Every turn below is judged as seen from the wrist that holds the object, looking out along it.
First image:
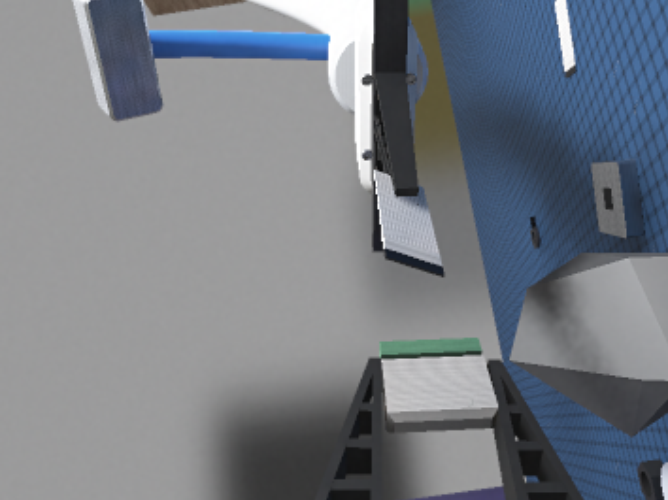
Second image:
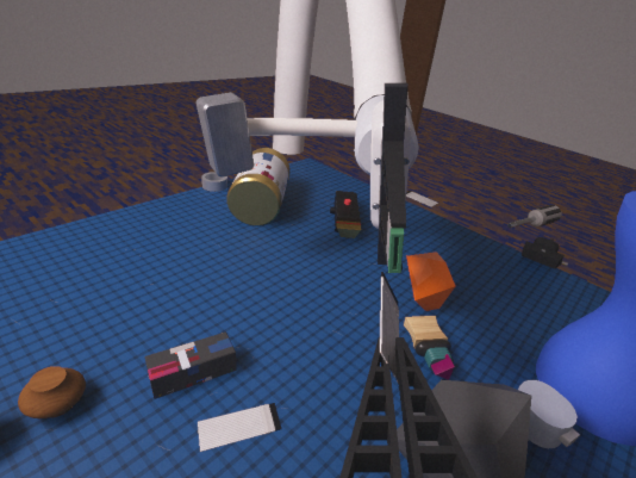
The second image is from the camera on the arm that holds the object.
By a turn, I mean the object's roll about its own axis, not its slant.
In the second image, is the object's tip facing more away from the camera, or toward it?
Away
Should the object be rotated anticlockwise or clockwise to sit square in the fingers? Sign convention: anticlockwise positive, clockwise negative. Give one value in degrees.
-24
